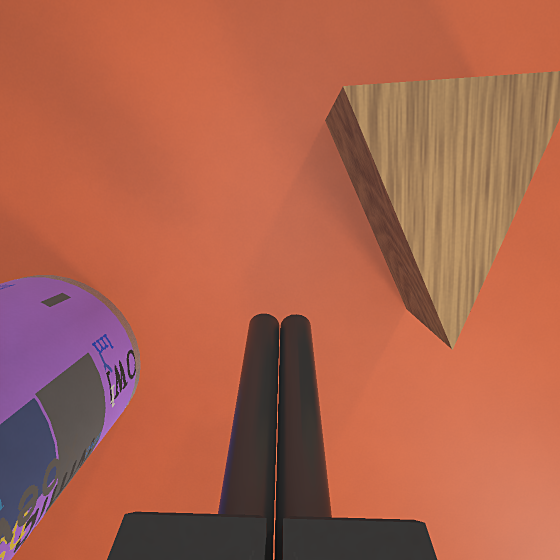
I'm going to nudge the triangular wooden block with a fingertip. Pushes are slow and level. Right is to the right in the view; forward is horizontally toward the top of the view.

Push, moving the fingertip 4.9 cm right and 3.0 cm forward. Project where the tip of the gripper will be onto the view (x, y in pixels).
(454, 242)

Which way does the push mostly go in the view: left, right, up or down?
right

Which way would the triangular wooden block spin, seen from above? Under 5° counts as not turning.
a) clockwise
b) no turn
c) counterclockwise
c
